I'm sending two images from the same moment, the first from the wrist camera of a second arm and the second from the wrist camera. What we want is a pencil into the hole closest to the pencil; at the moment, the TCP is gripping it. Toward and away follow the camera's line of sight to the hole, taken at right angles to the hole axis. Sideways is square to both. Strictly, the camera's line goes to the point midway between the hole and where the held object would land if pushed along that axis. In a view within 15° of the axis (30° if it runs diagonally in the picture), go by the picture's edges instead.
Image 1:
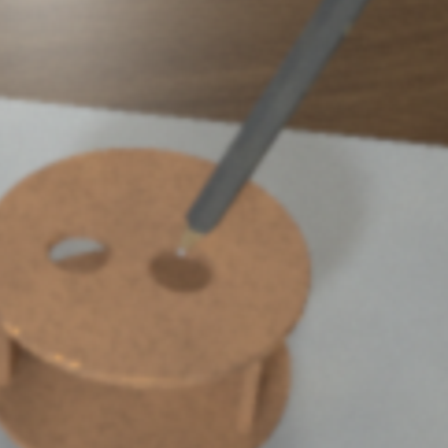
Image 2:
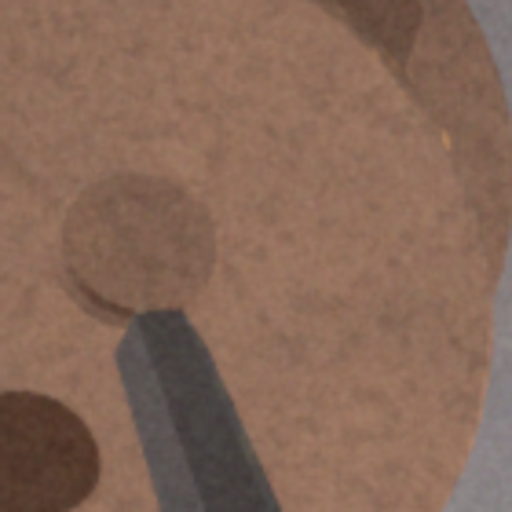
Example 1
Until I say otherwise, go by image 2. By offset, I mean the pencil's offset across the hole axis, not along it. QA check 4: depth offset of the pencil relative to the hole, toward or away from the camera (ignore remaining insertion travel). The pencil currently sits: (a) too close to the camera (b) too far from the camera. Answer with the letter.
b
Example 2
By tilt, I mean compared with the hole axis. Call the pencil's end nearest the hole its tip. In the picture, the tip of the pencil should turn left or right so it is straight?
right
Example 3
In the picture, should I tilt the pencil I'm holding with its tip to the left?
No
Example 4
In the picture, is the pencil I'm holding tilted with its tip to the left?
Yes
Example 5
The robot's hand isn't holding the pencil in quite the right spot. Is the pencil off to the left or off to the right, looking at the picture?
It's off to the right.
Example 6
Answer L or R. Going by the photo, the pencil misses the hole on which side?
R
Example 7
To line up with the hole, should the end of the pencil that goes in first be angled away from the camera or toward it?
toward
